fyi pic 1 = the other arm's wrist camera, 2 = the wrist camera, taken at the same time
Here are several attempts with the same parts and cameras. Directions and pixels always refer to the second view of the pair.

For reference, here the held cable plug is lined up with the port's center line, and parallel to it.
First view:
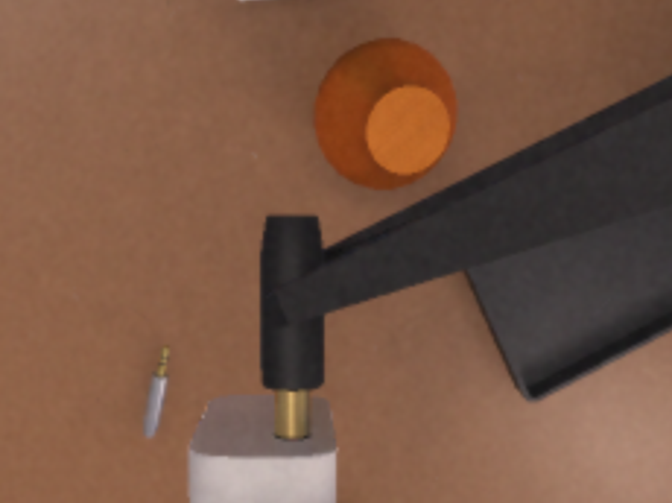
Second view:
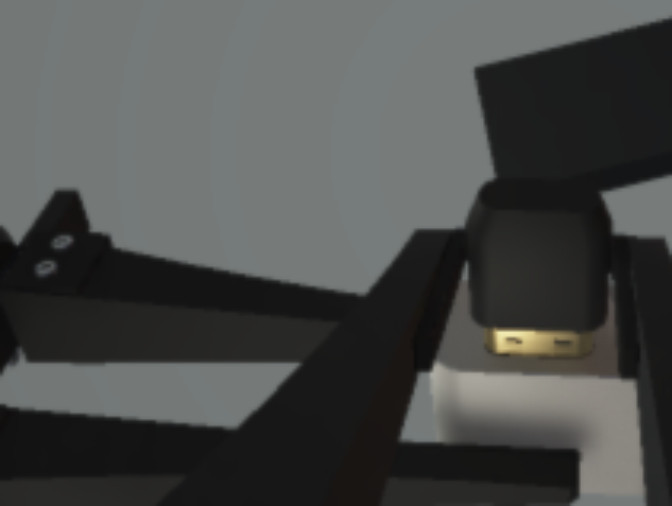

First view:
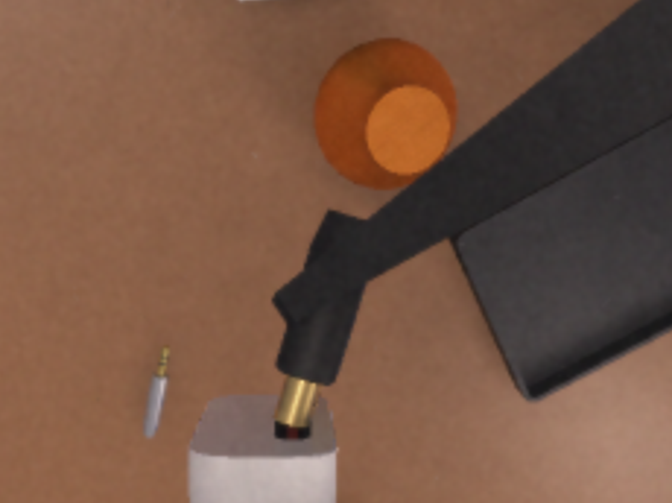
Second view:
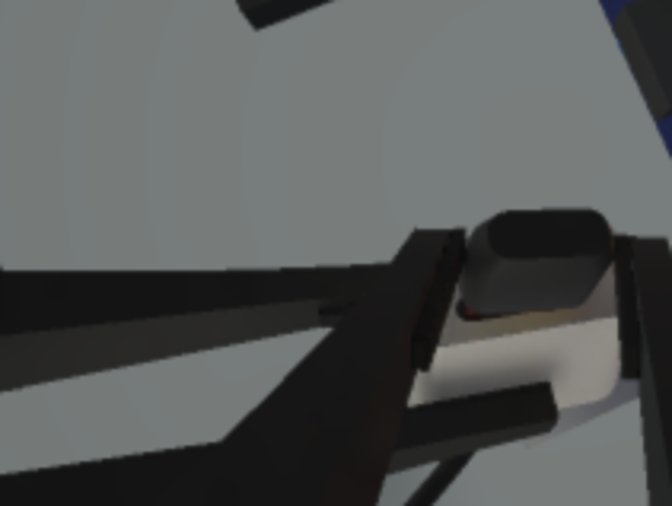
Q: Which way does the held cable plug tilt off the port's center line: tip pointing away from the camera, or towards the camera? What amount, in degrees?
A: away, 15 degrees

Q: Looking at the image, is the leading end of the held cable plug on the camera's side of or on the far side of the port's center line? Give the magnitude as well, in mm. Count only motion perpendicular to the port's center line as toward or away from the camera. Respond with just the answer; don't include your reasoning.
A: far side, 0.4 mm

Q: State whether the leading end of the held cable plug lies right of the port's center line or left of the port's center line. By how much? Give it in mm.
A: right, 2.2 mm

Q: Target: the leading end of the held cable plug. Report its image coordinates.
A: (519, 297)

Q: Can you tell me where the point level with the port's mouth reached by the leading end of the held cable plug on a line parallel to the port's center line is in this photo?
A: (519, 301)

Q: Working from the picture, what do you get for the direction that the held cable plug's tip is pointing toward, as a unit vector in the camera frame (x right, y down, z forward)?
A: [-0.15, 0.42, 0.89]

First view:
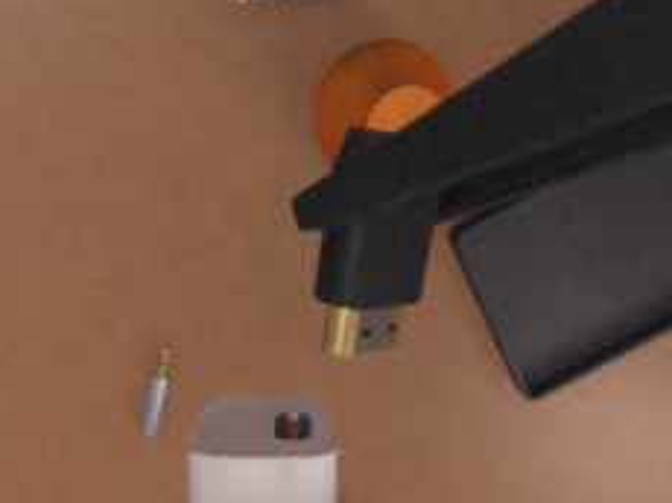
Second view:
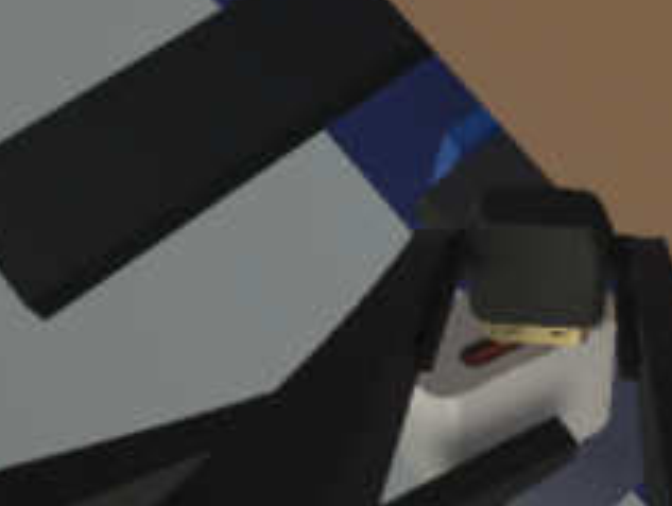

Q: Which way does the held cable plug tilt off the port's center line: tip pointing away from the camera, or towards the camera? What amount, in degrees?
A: away, 9 degrees

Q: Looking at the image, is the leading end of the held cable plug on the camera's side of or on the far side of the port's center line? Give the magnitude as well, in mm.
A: camera's side, 9.5 mm

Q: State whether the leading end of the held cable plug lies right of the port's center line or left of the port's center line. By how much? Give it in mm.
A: right, 5.9 mm

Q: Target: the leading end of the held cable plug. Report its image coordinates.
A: (536, 330)

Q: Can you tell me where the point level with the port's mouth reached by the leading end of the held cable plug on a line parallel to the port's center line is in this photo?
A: (535, 378)

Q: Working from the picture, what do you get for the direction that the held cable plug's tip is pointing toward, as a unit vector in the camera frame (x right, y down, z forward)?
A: [-0.03, 0.70, 0.72]

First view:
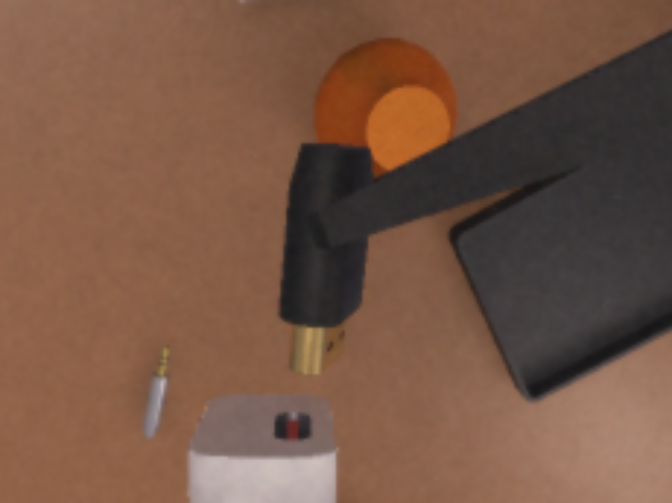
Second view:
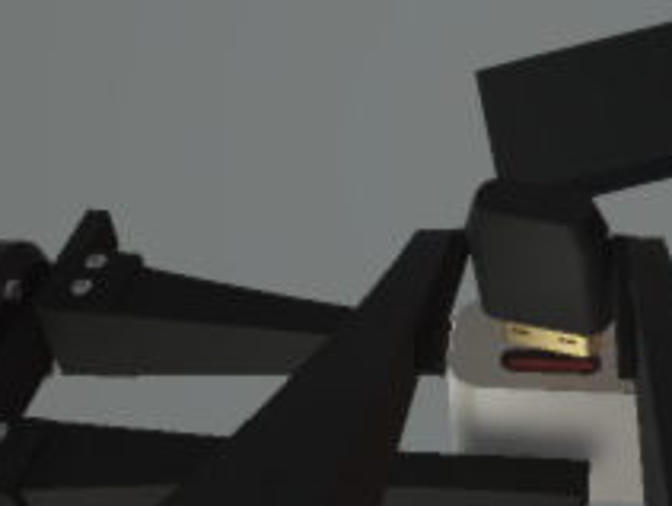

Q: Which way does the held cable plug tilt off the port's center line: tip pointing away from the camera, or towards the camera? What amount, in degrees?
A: away, 5 degrees

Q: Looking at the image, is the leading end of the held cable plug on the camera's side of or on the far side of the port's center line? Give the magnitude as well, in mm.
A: camera's side, 4.0 mm

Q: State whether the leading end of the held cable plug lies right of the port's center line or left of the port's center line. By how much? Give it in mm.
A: left, 0.1 mm

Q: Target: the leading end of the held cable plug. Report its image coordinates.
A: (550, 336)

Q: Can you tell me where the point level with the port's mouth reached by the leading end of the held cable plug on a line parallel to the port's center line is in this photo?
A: (550, 377)

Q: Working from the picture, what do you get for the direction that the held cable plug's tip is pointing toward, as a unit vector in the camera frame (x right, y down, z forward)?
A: [0.09, 0.74, 0.66]
